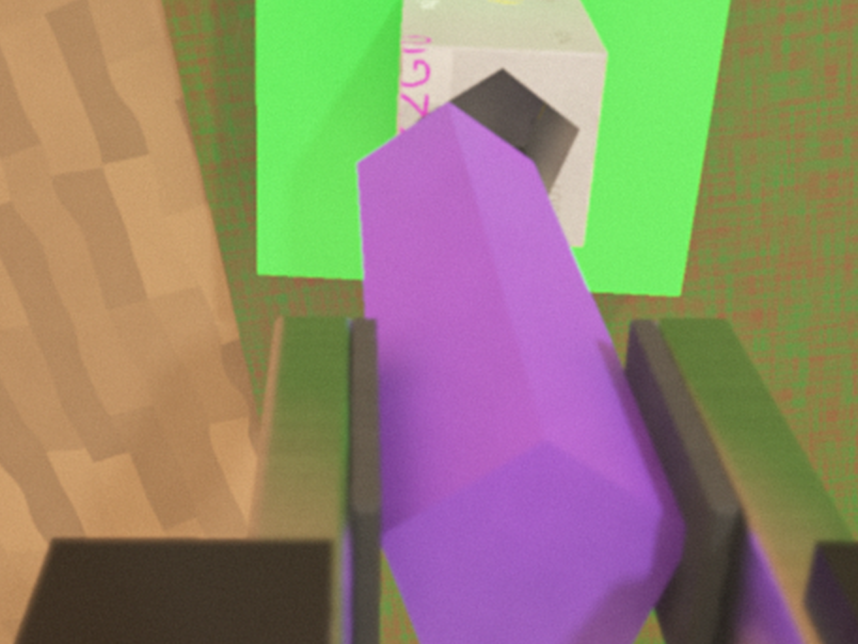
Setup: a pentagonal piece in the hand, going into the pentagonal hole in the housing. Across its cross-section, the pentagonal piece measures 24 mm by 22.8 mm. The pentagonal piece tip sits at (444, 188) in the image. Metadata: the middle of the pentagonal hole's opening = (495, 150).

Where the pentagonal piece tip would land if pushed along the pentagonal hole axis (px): (442, 148)
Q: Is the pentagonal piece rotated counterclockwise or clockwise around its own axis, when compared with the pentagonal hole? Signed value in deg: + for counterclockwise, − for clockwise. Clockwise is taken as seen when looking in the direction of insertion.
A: 1
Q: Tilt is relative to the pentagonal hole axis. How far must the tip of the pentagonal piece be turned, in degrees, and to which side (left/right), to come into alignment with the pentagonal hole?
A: 4 degrees, right
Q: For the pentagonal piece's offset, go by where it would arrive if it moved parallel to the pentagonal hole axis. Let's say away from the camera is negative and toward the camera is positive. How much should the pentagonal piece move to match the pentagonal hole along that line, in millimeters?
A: -1.1 mm
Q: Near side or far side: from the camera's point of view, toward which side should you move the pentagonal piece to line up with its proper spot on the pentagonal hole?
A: Far side
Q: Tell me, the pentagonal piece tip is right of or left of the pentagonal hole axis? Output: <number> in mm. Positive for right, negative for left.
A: -7.8
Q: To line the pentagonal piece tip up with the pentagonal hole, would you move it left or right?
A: Right
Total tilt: 4 deg
